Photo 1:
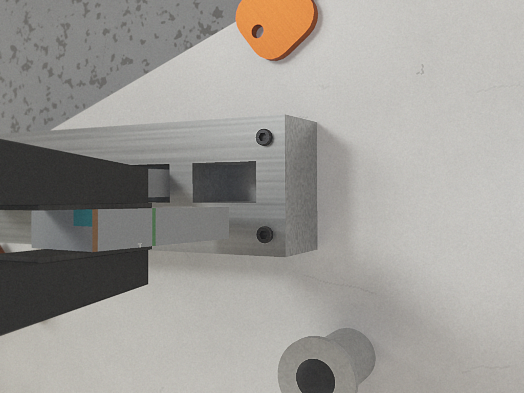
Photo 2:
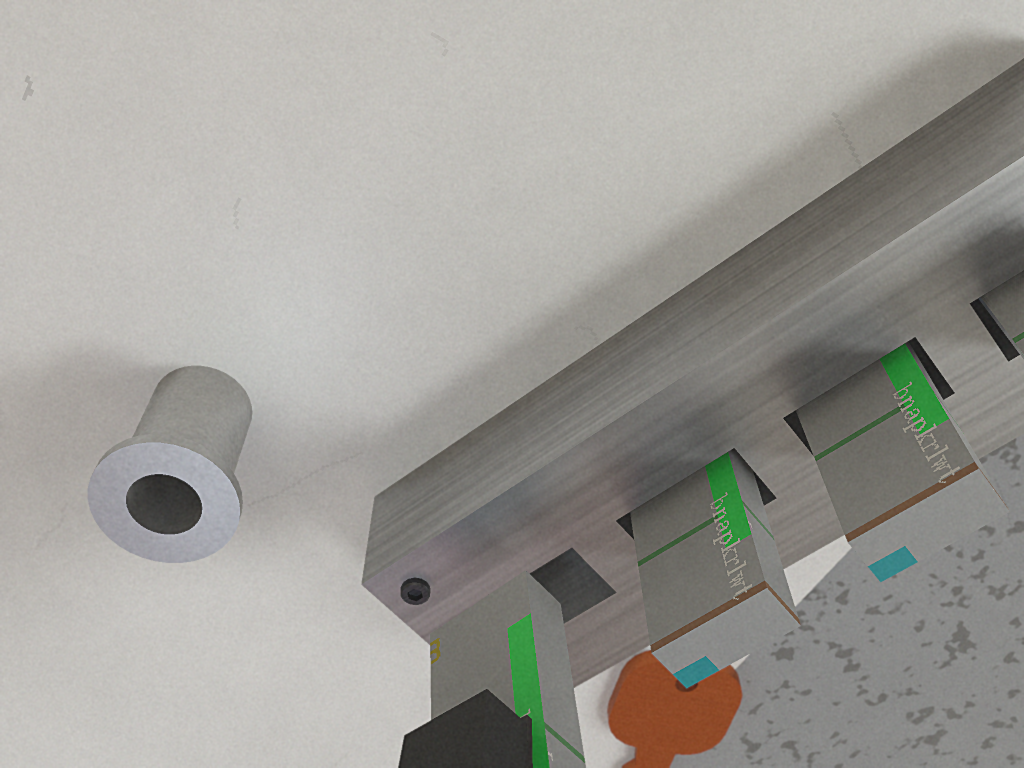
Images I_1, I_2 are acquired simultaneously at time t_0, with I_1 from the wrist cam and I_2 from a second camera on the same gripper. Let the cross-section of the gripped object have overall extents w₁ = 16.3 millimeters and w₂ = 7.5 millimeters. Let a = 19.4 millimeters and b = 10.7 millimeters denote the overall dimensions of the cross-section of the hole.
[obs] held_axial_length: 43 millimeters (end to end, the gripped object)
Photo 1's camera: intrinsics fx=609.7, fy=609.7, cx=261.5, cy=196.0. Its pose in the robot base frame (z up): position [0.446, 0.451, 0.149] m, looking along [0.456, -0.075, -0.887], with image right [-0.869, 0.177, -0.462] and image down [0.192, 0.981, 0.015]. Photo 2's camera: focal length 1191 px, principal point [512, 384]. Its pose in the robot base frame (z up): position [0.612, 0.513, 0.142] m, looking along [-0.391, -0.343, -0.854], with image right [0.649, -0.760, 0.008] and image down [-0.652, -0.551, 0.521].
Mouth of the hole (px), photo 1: [223, 182]
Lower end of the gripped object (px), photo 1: [201, 222]
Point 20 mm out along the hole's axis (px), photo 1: [178, 182]
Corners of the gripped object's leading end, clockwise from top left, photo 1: [175, 206], [229, 207], [229, 238], [175, 236]
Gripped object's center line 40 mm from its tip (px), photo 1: [74, 228]
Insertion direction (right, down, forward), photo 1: [0.46, -0.02, 0.89]
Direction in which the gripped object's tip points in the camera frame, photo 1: [0.51, 0.00, 0.86]
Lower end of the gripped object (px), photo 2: [495, 618]
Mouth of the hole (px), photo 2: [540, 602]
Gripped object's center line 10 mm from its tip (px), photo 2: [499, 672]
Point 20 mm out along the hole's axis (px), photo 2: [544, 707]
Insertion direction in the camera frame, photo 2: [-0.01, -0.52, 0.85]
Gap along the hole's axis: 11.3 mm
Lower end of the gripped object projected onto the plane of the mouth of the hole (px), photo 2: [495, 563]
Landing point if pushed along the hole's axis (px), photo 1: [225, 219]
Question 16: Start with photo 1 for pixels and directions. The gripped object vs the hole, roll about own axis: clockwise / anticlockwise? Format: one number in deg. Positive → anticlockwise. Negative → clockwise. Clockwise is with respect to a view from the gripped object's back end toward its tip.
0
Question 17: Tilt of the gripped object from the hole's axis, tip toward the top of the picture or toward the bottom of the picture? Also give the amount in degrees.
Down, 1 degree
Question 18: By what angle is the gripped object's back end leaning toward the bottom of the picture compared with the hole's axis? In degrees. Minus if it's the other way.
-1
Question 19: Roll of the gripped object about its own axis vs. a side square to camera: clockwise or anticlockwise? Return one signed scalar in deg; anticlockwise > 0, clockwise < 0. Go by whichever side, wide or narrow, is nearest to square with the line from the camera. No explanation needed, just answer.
-4
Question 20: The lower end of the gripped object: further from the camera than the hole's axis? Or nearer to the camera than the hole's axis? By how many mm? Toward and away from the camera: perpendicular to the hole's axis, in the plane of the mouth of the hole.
Nearer, 0.1 mm
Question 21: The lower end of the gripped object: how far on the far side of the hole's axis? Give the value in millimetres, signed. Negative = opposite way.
-0.1
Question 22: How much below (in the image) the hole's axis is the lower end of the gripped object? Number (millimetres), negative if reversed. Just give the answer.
9.8
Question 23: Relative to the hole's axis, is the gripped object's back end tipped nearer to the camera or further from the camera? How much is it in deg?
Further, 3 degrees
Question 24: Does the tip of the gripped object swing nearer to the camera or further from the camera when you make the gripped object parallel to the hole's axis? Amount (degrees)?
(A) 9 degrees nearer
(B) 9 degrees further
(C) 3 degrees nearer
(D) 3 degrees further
D
